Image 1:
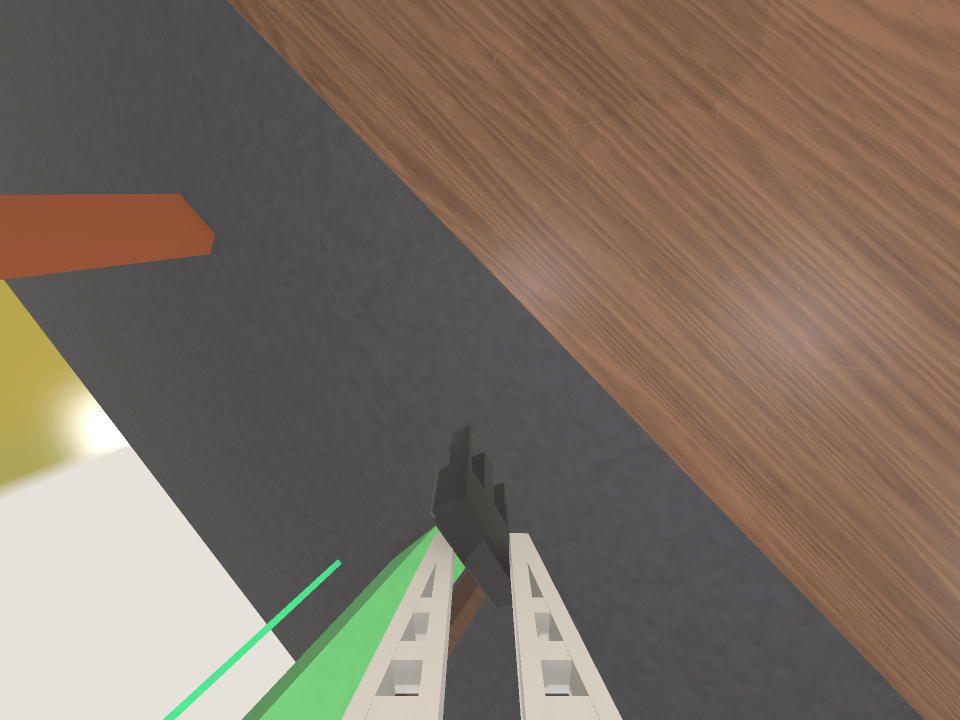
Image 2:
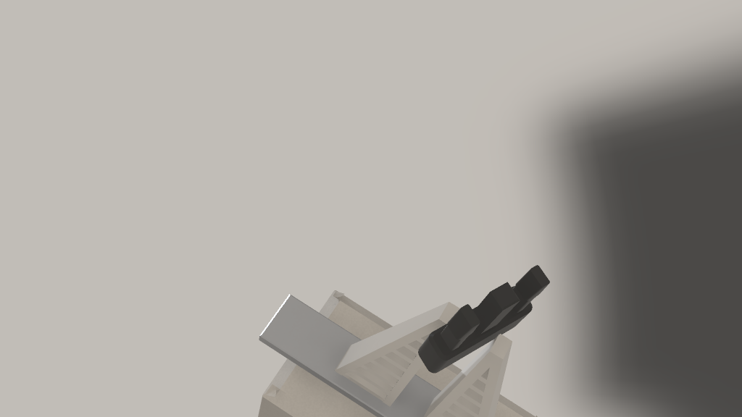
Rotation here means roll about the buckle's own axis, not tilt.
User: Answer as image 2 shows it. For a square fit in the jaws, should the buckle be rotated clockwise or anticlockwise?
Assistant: anticlockwise
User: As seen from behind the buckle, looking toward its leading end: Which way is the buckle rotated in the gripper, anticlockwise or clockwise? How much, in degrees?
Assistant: anticlockwise, 28 degrees
